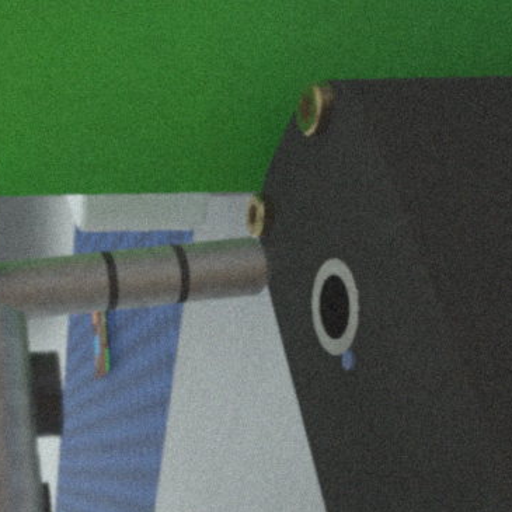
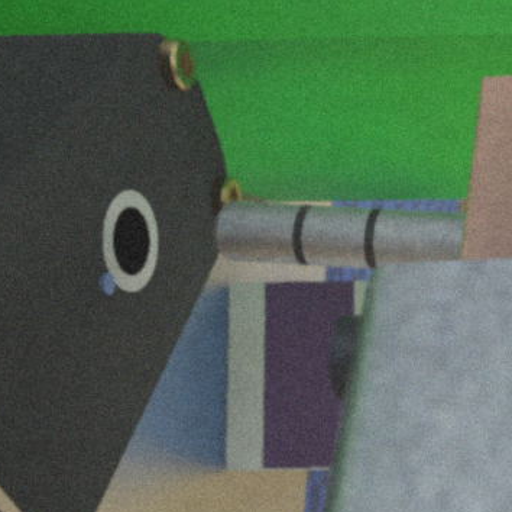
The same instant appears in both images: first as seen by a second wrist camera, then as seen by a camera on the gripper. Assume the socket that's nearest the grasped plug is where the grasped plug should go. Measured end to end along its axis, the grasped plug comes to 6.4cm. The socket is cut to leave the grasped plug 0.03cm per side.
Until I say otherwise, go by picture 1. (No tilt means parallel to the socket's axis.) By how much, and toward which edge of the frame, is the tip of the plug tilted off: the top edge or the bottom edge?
4.9° toward the top edge

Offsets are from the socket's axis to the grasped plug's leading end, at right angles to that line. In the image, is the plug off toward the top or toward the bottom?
Top

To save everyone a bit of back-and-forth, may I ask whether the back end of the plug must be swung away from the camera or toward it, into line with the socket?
Away
